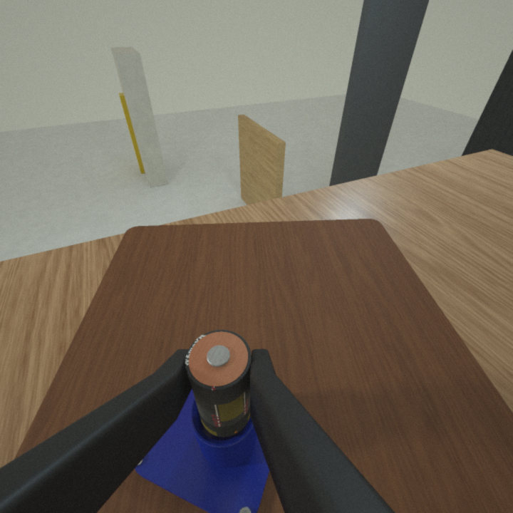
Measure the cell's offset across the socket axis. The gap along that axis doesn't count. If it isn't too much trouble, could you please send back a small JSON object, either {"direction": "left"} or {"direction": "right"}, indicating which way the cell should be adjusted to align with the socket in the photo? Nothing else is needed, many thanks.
{"direction": "left"}
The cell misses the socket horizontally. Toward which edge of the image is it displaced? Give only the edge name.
right
